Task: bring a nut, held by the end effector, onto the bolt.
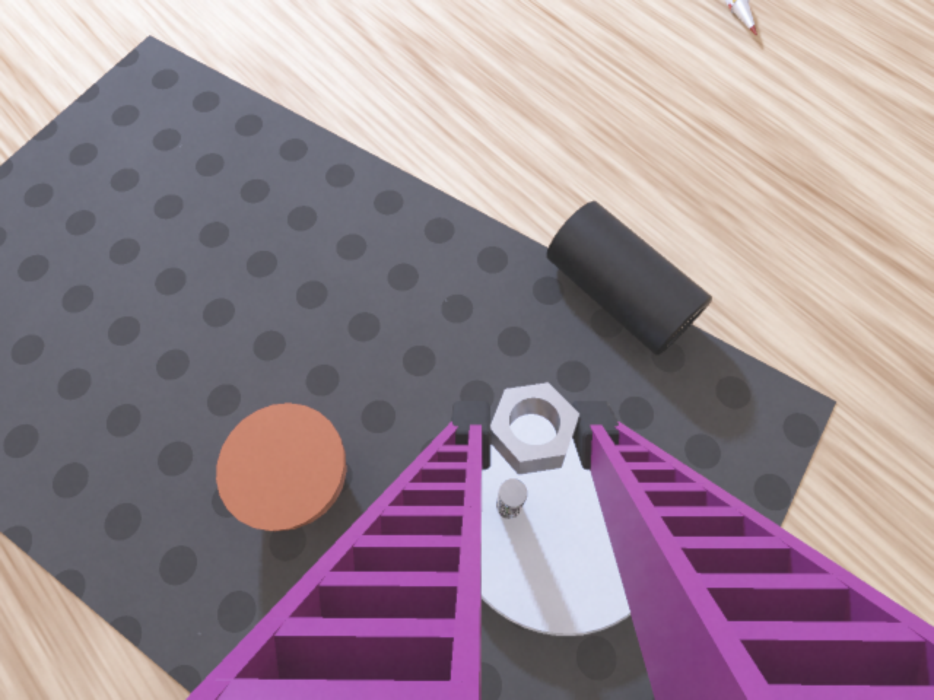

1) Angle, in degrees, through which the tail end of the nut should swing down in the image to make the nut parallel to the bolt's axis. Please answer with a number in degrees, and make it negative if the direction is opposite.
7.9
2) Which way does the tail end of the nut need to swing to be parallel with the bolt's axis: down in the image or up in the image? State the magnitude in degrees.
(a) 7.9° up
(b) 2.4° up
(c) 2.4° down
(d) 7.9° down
d
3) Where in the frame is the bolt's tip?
[513, 492]
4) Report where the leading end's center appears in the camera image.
[532, 436]
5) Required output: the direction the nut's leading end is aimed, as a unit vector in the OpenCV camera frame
[0.03, 0.50, 0.87]
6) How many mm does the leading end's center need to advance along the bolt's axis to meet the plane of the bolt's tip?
Hard to tell from nearly end-on: roughly 62 to 84 mm. A side view would settle it.
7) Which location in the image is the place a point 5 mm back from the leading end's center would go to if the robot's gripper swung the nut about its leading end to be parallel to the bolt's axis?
[533, 430]
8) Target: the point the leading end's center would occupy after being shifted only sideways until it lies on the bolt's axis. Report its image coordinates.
[531, 436]
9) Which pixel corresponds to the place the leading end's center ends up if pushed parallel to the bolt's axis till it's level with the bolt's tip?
[513, 492]
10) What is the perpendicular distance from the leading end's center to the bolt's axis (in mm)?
0.1
